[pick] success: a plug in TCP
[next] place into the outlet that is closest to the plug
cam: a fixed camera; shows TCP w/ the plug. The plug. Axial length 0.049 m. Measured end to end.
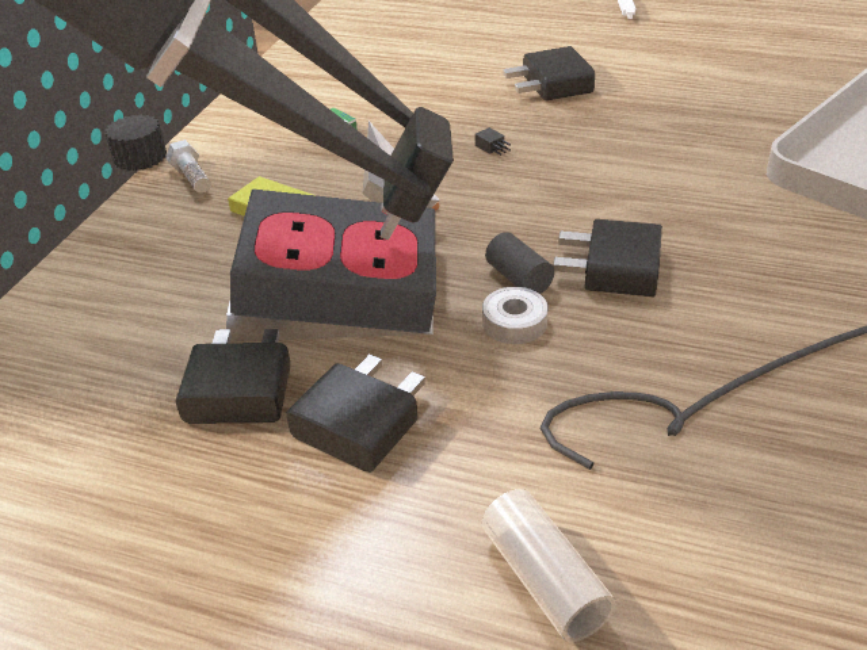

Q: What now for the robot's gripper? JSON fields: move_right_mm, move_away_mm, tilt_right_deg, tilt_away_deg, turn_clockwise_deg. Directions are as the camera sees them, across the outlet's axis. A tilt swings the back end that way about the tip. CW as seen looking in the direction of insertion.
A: {"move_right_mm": -0.7, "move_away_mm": 2.9, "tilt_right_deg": -20, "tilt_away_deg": -5, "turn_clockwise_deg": 0}

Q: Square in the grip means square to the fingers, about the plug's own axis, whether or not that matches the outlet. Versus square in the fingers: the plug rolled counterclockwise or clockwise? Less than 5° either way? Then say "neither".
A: neither
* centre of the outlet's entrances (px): (379, 248)
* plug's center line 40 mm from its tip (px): (425, 150)
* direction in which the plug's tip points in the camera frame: [-0.46, 0.72, 0.52]
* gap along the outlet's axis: 16.6 mm
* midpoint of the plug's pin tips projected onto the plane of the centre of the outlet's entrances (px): (380, 252)
